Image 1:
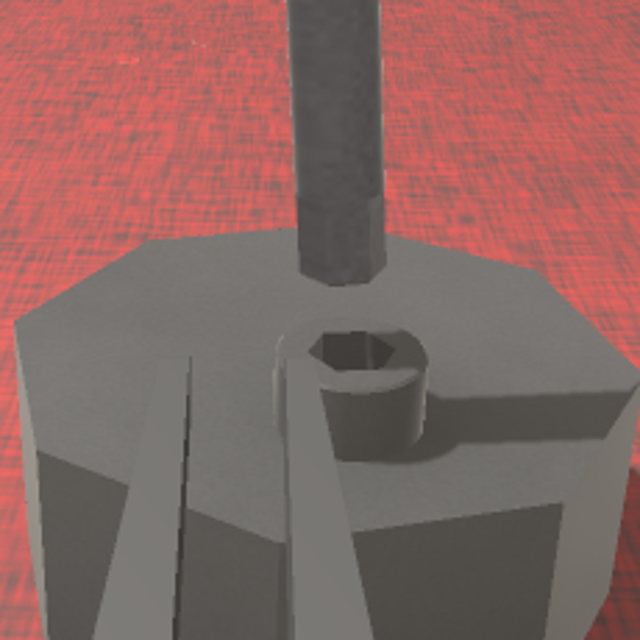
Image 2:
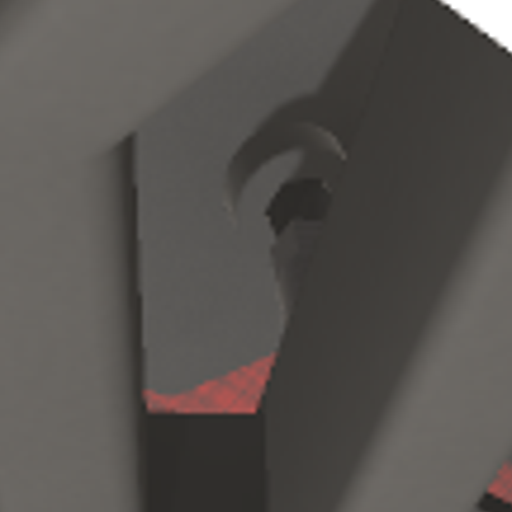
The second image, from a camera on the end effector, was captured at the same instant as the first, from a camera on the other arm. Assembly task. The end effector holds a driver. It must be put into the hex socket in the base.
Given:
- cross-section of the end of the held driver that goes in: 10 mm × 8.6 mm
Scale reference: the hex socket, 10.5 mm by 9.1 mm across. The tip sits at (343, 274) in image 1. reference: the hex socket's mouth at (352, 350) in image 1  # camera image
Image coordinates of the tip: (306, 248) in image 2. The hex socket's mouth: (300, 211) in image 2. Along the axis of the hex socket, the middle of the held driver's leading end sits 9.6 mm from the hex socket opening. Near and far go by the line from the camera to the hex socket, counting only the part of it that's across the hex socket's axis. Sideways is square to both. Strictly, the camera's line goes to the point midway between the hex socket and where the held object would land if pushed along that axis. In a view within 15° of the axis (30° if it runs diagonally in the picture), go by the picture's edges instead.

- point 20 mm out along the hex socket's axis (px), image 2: (335, 276)

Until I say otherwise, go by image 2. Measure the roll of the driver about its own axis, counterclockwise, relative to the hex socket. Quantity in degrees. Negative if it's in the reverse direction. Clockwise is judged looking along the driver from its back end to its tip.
-1
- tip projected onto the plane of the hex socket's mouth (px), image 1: (339, 348)

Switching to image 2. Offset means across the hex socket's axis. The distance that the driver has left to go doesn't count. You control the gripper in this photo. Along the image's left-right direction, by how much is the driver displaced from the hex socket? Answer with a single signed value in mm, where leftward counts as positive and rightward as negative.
+1.5 mm
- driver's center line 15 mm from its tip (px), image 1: (338, 146)

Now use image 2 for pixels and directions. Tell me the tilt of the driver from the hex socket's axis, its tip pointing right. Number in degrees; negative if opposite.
+6

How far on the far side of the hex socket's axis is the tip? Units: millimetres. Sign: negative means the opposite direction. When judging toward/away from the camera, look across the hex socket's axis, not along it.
+0.1
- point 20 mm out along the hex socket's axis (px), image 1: (361, 191)
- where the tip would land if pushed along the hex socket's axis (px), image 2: (291, 217)

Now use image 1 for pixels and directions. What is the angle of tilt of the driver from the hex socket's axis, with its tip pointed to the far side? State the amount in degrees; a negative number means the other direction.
-5

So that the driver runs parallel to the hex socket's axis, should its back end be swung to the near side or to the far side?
near side
